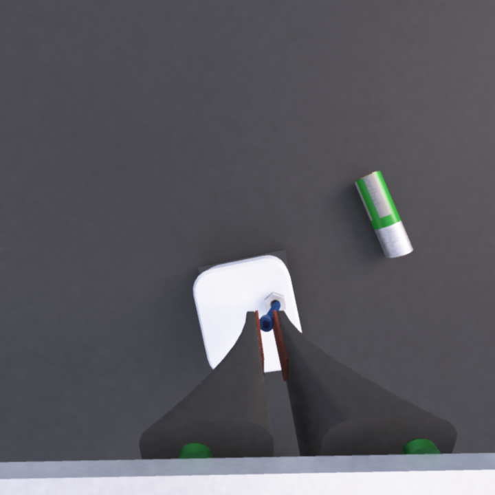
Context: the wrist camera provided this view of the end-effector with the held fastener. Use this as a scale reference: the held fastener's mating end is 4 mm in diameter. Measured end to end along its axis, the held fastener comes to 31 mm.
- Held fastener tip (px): (277, 305)
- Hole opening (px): (275, 304)
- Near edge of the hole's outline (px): (274, 299)
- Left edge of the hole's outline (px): (270, 305)
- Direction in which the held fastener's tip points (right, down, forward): [0.29, -0.01, 0.96]
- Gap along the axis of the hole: 1.6 mm
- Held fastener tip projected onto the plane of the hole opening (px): (276, 304)
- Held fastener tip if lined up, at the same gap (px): (275, 305)

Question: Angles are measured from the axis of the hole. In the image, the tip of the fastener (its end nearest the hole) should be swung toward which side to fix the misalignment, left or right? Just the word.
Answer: left

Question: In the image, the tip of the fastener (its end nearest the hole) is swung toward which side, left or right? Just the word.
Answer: right

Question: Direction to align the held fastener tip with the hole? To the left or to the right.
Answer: Left

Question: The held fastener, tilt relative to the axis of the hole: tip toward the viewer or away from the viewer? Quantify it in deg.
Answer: 3° away

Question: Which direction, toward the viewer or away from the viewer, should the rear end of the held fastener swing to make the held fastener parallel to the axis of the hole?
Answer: Away

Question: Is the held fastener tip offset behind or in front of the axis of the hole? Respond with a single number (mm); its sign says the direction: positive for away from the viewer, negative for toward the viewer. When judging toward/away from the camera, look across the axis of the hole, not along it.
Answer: -0.1
